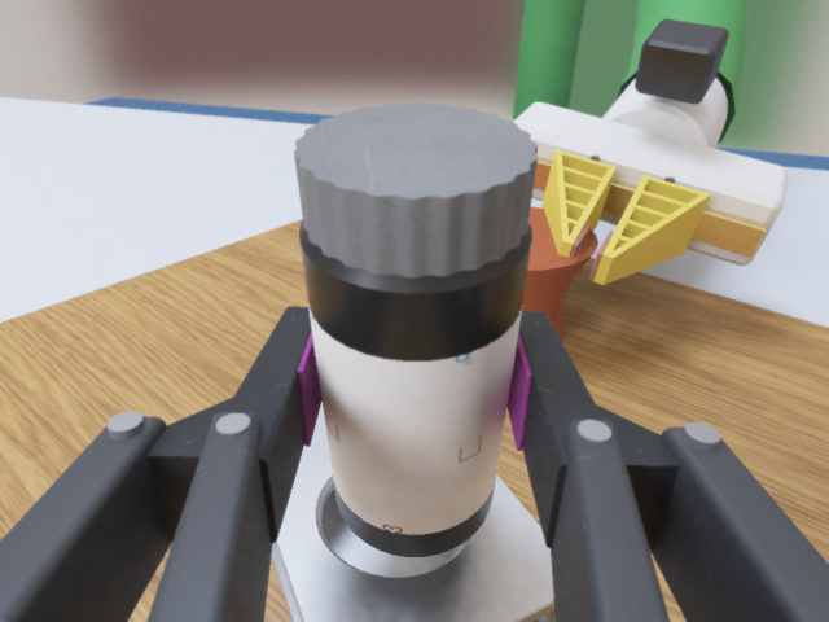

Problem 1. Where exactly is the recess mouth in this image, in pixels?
(396, 505)

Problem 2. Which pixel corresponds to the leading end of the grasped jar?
(414, 487)

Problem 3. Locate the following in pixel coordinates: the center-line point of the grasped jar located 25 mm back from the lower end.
(414, 419)

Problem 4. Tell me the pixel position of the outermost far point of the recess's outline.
(398, 452)

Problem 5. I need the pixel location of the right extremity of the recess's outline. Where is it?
(471, 505)

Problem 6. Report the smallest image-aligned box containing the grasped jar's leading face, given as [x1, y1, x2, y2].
[344, 433, 483, 553]

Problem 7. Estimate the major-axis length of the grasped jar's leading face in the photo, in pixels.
139

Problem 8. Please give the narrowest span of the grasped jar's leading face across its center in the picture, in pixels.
120

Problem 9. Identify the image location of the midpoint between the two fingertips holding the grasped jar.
(415, 344)

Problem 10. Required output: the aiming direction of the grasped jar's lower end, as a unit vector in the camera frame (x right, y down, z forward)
[0.00, 0.78, 0.62]

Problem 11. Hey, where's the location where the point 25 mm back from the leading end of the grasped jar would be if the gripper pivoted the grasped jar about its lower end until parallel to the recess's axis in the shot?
(416, 407)

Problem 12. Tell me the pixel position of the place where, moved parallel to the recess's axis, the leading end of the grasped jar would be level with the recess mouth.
(413, 518)

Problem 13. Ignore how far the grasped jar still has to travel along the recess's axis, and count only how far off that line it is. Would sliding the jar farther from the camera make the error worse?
No

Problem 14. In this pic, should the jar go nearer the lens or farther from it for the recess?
Farther

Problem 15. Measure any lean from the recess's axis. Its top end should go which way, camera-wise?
Away from the camera.

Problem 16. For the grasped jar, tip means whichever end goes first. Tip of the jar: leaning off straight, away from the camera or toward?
Away

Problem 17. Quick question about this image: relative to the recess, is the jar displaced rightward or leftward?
It's displaced rightward.

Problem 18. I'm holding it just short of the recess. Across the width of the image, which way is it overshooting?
To the right.

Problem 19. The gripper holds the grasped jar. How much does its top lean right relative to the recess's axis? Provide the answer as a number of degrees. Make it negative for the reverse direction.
-1
